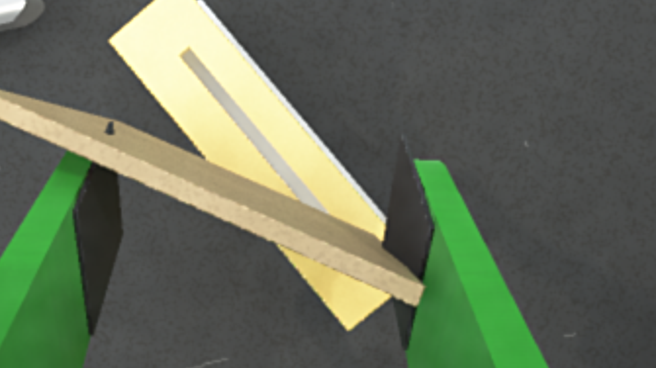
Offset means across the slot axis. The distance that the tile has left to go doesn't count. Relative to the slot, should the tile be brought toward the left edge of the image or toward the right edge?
It should be brought toward the right edge.

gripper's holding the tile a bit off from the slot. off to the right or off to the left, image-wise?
to the left

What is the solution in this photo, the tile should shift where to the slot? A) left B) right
B

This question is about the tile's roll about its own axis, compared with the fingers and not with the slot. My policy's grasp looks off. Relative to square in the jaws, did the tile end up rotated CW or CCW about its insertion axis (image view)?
CW

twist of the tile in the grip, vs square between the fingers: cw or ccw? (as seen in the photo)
cw

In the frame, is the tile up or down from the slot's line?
It's down from the line in the frame.

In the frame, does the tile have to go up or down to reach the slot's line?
It has to go up in the frame.

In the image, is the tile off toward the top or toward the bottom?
Bottom

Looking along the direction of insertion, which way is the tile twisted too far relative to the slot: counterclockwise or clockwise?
counterclockwise
